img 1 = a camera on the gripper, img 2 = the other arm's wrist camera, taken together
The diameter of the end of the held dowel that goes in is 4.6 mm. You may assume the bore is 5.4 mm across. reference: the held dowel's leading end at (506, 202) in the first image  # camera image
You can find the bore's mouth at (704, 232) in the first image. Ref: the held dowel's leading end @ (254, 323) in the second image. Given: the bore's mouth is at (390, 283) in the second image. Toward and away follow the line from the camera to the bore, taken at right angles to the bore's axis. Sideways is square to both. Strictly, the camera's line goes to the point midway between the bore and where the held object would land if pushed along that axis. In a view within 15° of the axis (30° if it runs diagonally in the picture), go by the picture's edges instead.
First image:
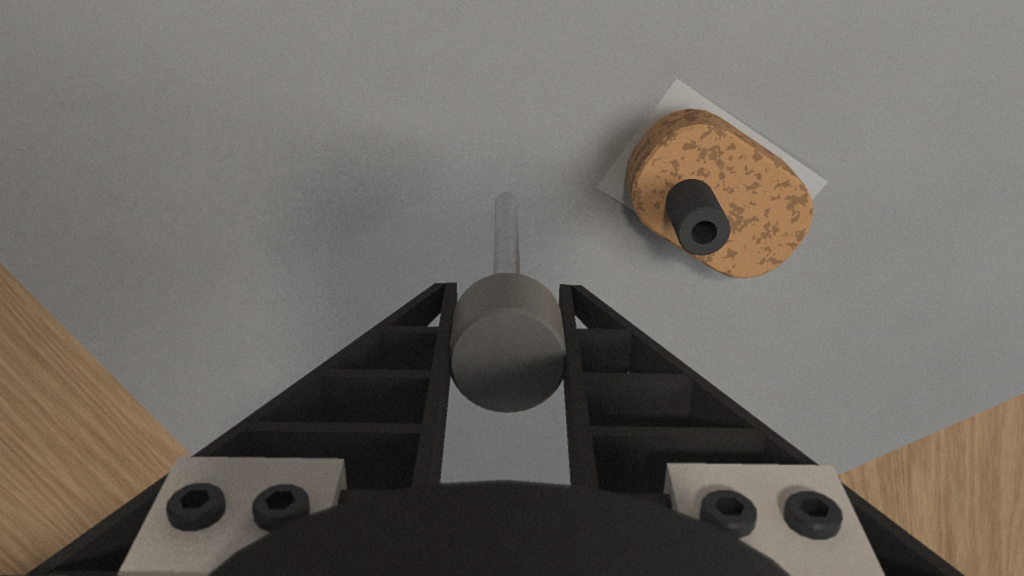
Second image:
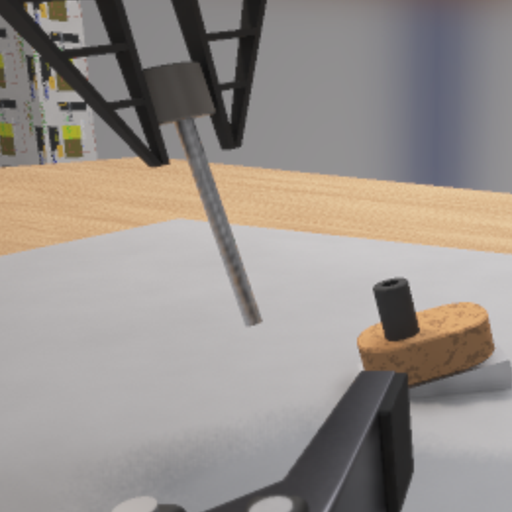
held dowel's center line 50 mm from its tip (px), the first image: (507, 308)
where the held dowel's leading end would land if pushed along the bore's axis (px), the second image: (257, 333)
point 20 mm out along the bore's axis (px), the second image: (374, 220)
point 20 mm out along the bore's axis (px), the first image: (724, 276)
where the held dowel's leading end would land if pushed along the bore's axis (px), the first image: (506, 196)
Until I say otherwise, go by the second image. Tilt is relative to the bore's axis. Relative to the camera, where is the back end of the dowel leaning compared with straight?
Away from the camera
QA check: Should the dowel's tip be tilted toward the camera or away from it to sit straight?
The tip should be tilted 3° away from the camera.
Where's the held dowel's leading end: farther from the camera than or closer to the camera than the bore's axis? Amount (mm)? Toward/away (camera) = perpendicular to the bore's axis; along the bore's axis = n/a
closer, 14.6 mm
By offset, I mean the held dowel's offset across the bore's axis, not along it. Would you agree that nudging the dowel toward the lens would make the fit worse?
Yes
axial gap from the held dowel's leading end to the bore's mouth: 3.0 mm
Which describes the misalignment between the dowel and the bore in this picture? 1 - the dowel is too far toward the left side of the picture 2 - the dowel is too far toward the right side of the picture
1
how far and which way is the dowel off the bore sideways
38.8 mm left
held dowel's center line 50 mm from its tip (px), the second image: (189, 138)
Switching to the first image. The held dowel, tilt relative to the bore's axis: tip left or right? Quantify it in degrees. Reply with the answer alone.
left, 1°
